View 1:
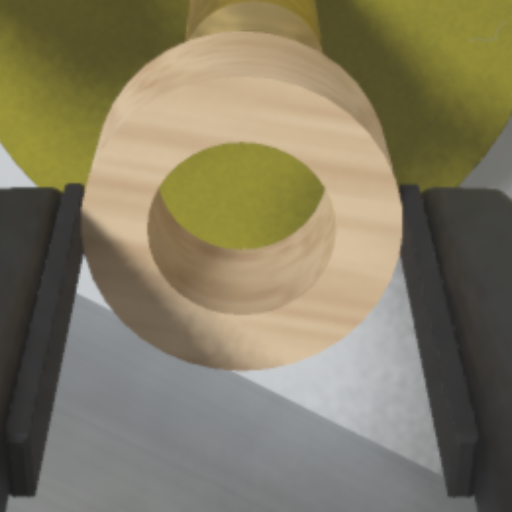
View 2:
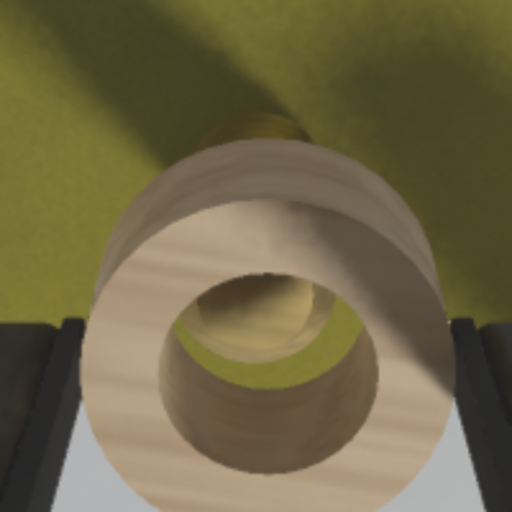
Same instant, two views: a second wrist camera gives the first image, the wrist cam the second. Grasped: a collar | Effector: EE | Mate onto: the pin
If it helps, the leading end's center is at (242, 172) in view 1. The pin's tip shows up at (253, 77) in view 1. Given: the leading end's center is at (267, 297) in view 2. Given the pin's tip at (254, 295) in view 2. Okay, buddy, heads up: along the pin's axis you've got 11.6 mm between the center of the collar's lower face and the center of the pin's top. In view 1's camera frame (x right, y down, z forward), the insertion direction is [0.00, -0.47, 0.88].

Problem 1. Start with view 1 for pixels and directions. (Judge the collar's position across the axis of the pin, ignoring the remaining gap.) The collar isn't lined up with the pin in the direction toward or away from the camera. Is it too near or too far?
Too far
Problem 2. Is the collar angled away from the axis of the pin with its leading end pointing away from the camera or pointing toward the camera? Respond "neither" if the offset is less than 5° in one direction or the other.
neither
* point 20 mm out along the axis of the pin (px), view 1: (255, 168)
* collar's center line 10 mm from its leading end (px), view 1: (241, 218)
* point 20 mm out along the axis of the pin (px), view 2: (253, 399)
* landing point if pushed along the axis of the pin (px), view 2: (267, 245)
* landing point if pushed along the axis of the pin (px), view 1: (242, 120)
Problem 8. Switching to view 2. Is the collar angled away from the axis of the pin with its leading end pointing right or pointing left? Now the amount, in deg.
0°
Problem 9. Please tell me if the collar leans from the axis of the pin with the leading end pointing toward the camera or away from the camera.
toward
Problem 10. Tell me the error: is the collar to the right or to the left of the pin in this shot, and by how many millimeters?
To the right, 1.0 millimeters
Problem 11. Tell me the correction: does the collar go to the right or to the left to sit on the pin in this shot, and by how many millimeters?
To the left, 1.0 millimeters
